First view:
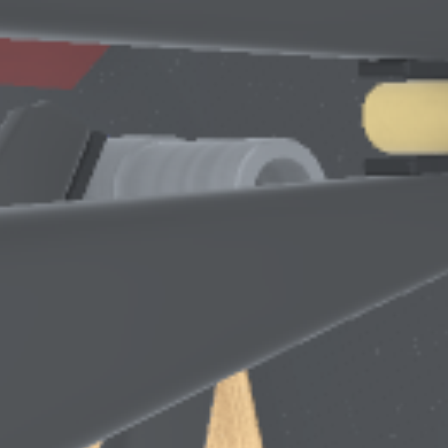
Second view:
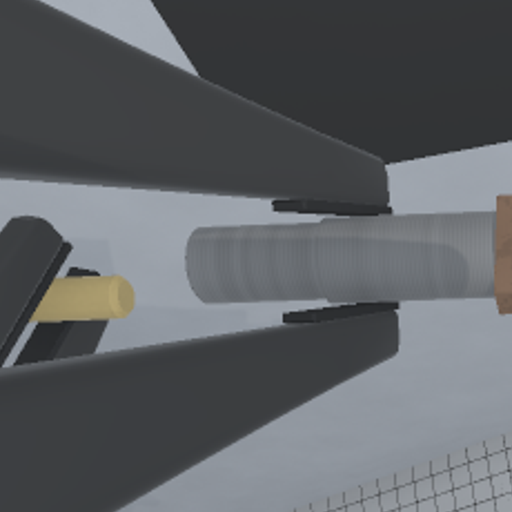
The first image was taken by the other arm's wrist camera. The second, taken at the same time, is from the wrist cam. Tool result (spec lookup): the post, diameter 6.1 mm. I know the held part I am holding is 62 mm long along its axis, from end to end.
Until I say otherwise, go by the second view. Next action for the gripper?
Move the held part 4 mm toward the bottom of the picture and 6 mm further from the camera. Then guide it straight on.
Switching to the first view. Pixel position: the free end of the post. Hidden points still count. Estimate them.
(384, 117)
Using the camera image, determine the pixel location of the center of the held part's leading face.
(284, 192)
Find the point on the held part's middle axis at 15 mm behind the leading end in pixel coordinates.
(180, 193)
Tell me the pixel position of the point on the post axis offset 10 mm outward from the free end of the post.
(305, 118)
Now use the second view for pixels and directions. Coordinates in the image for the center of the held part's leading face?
(203, 265)
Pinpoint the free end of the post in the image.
(126, 296)
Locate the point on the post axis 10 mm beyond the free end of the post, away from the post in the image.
(198, 293)
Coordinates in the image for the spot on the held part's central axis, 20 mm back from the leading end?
(353, 260)
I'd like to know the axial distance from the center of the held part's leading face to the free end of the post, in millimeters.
13
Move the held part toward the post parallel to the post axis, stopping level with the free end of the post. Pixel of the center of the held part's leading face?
(100, 269)
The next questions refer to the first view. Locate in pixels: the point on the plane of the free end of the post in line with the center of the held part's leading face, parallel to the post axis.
(387, 195)
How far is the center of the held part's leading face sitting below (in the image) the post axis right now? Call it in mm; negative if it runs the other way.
7
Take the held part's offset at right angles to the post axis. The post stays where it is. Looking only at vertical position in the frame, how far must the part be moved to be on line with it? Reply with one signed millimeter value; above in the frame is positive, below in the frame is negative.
+7 mm
